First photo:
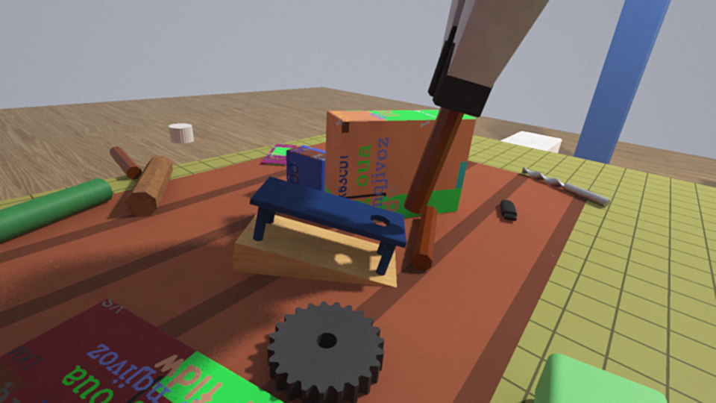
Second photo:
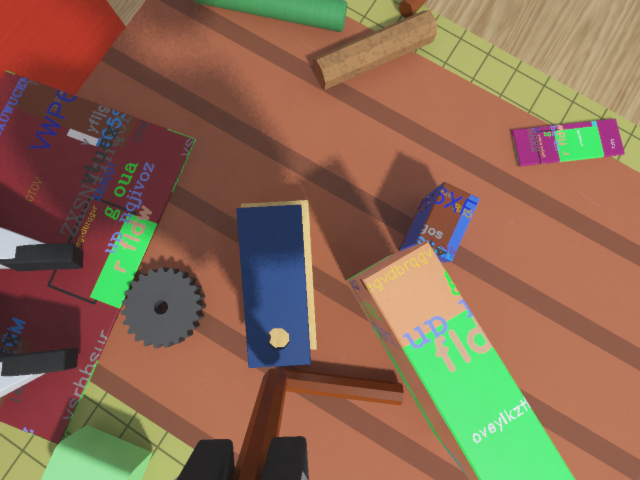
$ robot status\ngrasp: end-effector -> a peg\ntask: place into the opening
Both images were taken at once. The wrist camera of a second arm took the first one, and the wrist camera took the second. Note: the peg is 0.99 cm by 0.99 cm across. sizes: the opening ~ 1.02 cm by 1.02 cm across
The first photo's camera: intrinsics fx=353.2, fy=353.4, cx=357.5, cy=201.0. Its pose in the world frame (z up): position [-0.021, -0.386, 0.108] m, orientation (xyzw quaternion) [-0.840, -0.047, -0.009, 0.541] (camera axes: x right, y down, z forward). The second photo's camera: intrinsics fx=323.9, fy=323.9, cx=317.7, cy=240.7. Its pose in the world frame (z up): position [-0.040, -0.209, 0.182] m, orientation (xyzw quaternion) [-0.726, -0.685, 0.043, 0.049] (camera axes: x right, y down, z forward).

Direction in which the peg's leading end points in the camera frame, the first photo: [-0.27, 0.87, 0.41]
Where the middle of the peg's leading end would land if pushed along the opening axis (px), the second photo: [278, 367]
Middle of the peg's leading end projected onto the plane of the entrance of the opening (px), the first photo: [405, 228]
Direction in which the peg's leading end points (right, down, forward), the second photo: [-0.02, -0.08, 1.00]
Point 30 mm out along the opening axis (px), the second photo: [269, 370]
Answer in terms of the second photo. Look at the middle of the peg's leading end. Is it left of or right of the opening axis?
Right
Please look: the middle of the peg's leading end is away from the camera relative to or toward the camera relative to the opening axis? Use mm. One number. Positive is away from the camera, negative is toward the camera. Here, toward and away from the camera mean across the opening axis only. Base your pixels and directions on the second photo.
13.0
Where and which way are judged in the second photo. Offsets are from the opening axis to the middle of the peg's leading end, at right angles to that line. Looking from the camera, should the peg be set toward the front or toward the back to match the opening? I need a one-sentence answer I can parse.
It should be set toward the front.
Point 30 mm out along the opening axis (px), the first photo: [399, 165]
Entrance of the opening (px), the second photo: [278, 339]
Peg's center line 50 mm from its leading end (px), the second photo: [254, 470]
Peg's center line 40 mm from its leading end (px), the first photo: [444, 130]
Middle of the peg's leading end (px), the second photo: [275, 379]
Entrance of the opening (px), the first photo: [380, 220]
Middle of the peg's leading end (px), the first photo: [413, 208]
